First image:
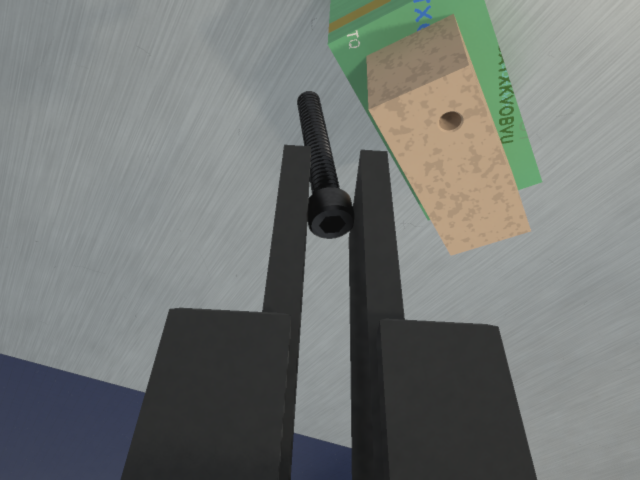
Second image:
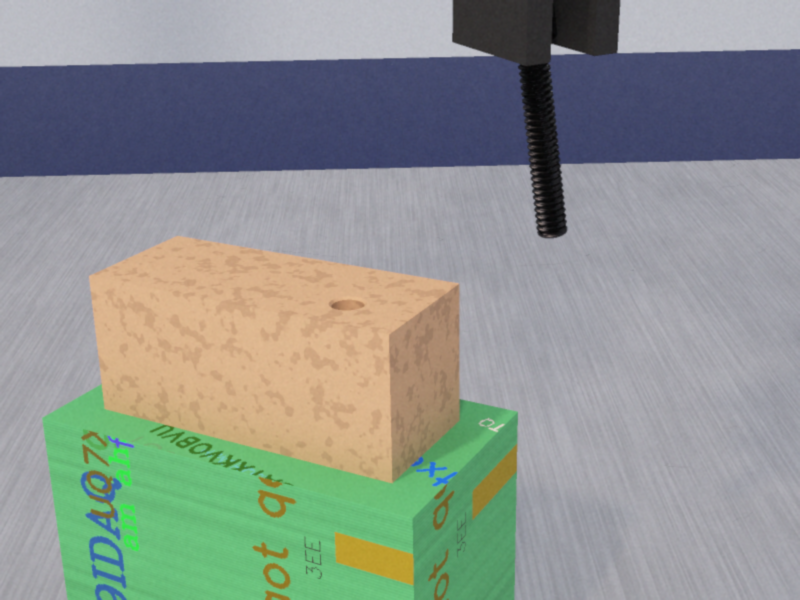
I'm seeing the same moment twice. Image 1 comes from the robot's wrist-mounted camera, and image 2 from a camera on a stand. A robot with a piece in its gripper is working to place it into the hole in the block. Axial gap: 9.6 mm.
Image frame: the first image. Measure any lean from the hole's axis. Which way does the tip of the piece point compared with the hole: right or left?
Left
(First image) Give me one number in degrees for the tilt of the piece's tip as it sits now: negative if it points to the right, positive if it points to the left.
+9°
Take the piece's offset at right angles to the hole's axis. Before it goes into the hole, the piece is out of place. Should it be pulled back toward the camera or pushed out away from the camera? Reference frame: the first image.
Pushed out
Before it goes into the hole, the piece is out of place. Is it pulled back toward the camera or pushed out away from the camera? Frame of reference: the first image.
Pulled back
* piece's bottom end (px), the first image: (308, 100)
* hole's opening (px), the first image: (450, 122)
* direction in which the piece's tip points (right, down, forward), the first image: [-0.13, -0.73, 0.67]
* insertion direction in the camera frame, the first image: [0.03, -0.74, 0.67]
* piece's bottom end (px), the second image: (552, 232)
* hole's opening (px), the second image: (347, 303)
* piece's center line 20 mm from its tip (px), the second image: (541, 133)
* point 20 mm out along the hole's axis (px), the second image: (344, 199)
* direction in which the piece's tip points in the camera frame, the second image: [0.15, 0.88, 0.44]
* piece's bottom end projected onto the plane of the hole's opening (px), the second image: (551, 279)
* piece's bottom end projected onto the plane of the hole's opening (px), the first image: (310, 80)
